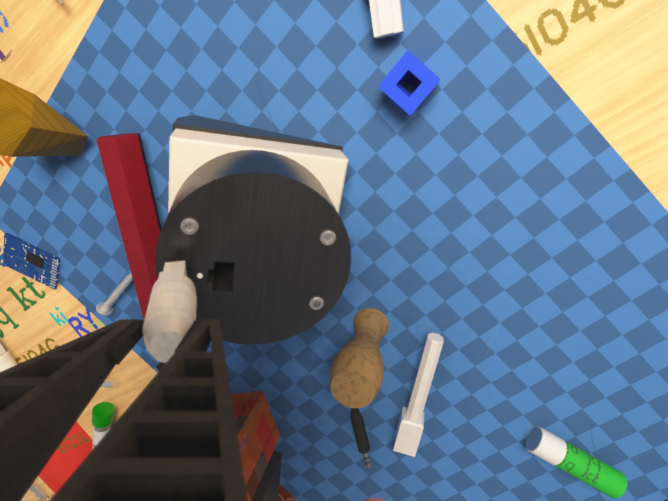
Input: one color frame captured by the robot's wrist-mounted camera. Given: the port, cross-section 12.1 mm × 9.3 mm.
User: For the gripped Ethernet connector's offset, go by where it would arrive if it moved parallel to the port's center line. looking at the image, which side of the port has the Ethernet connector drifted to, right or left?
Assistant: left
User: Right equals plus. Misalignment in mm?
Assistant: -15.9 mm
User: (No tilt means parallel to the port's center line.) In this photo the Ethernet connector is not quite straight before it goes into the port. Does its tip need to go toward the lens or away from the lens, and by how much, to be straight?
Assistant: Toward the lens, 5.5°
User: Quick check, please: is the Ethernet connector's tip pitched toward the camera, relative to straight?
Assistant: No
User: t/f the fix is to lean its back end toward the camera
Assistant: false
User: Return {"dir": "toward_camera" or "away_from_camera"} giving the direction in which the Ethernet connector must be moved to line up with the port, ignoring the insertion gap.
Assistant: {"dir": "away_from_camera"}
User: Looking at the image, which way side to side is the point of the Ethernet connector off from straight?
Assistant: Left
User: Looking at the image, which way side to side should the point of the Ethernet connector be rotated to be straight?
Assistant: Right
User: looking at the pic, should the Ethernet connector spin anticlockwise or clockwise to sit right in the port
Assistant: clockwise
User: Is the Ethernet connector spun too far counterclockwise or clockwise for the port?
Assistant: Counterclockwise
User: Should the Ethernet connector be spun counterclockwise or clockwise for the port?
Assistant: Clockwise
